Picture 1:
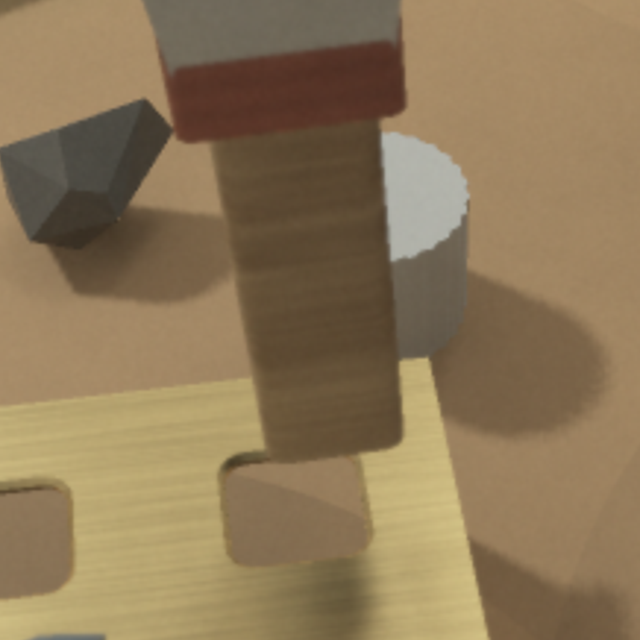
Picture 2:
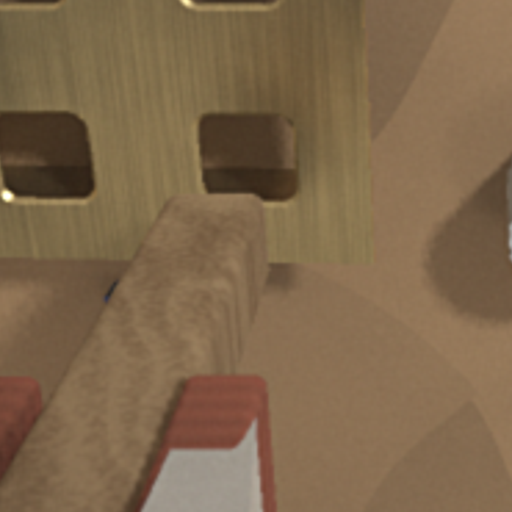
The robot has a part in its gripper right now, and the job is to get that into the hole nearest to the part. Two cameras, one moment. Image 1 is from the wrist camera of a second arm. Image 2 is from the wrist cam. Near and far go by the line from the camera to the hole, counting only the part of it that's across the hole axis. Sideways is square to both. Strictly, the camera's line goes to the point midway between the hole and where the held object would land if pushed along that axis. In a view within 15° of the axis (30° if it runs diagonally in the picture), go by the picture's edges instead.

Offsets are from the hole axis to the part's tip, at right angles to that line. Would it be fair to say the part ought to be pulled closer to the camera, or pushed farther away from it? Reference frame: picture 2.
pulled
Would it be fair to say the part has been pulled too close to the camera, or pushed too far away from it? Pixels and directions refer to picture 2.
pushed
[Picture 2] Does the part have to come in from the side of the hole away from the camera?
Yes
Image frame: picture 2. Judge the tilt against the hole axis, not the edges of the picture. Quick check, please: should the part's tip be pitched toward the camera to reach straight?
Yes
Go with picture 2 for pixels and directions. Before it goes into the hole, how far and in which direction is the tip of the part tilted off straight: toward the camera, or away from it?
3° away from the camera
